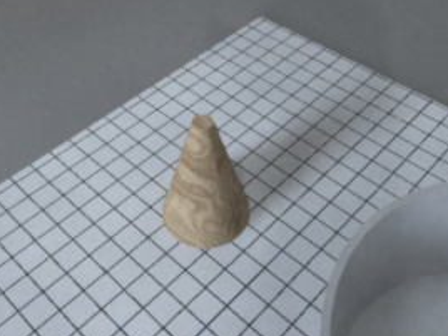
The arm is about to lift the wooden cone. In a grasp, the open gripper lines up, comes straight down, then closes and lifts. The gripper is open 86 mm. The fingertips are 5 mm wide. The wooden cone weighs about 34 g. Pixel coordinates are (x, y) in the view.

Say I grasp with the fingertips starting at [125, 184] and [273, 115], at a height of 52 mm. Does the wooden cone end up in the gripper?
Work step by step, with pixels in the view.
Way in: clear.
The fingers overlap it by 19 mm from their tips.
Width at the pads: 20 mm
Once gripped, the pads press on it about 15° from head-on.
Weight: about 34 g
Center of mass: [205, 186], 0 mm horizontally from the middle of where it's gripped
The pads can hold that.
Answer: Yes.
